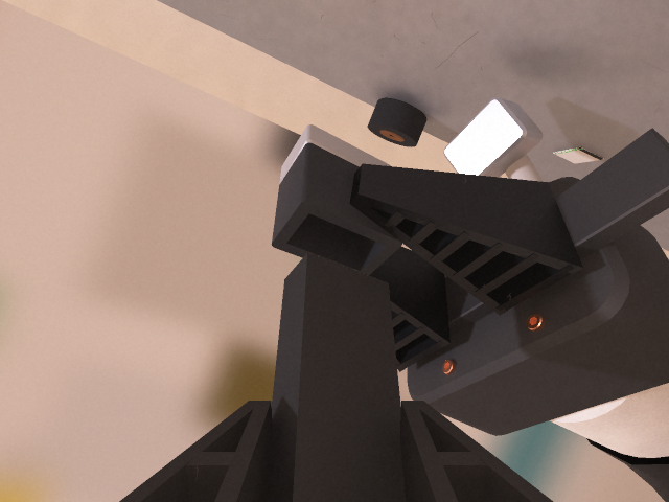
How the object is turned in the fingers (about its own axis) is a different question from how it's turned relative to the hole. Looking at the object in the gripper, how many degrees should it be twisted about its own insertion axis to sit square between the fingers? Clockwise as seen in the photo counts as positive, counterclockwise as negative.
-31.2°
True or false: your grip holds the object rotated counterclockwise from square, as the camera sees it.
False
